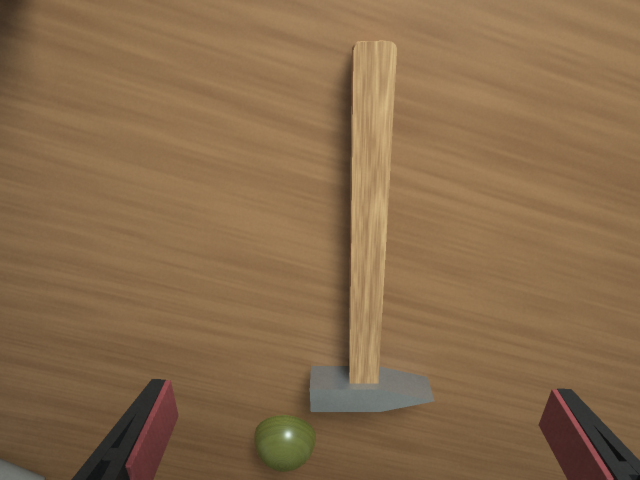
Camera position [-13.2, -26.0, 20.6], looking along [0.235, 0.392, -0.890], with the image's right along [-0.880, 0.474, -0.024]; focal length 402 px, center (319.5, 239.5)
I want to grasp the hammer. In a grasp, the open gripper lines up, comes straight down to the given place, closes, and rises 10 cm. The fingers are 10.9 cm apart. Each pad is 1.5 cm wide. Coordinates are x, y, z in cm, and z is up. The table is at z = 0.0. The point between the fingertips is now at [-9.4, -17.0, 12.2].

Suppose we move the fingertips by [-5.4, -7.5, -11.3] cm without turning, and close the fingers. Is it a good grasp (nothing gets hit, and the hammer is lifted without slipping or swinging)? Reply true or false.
false

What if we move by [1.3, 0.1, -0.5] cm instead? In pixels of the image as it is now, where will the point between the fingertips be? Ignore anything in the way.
[321, 404]
